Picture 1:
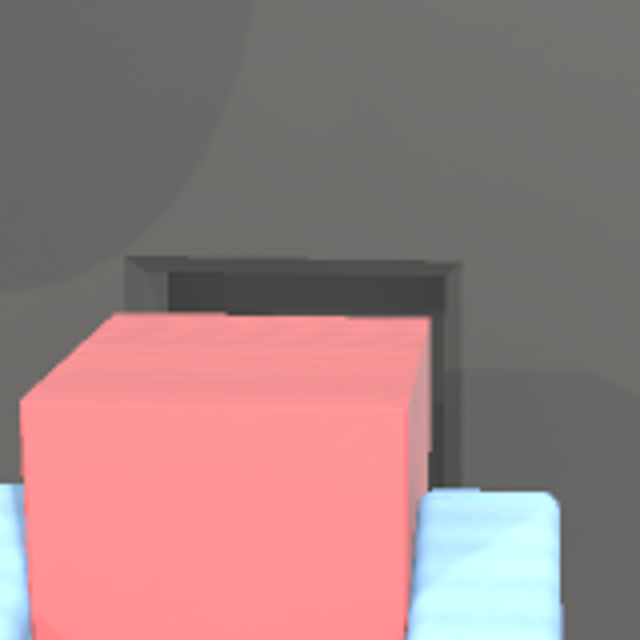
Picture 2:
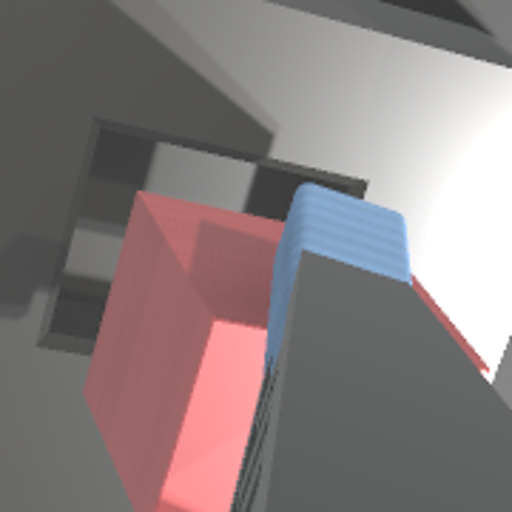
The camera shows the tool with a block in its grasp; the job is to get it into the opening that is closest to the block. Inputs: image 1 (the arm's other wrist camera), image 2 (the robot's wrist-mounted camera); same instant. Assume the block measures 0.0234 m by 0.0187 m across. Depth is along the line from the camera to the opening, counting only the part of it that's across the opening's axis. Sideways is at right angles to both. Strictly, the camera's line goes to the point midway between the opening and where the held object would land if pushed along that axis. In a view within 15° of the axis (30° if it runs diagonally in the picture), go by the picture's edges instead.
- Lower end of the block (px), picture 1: (275, 504)
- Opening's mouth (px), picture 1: (295, 459)
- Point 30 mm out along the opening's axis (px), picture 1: (236, 595)
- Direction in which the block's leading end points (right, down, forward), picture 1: [0.00, -0.27, 0.96]
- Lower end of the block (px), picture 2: (235, 317)
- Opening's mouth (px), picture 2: (202, 263)
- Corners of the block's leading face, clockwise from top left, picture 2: (136, 189), (388, 244), (323, 430), (82, 391)
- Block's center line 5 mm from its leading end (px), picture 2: (251, 342)
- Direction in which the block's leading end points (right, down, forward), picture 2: [-0.32, -0.59, 0.75]
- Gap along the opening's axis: 12 mm
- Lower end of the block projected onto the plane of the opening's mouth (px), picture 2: (202, 263)
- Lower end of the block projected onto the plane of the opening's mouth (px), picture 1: (295, 459)
